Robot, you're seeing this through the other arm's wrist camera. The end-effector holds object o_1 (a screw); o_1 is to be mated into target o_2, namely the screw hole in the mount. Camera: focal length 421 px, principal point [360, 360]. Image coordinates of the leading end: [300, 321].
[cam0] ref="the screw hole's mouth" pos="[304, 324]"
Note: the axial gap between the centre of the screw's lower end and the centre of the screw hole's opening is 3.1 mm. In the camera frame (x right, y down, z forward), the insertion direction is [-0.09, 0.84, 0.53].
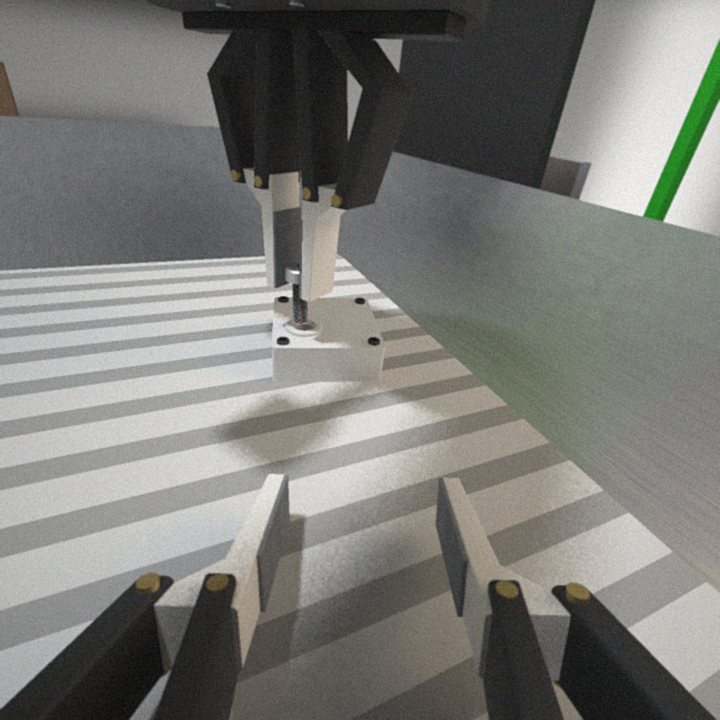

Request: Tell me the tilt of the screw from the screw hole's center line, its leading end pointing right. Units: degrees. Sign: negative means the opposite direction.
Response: 1
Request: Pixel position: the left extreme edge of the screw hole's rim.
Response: [294, 324]
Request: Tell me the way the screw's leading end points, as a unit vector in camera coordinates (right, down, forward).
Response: [-0.07, 0.85, 0.52]
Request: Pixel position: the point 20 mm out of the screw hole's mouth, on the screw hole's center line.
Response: [304, 289]
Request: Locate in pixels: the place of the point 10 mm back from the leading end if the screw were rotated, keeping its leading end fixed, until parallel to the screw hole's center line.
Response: [300, 304]
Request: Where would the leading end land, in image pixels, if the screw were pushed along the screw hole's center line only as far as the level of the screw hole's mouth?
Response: [300, 326]
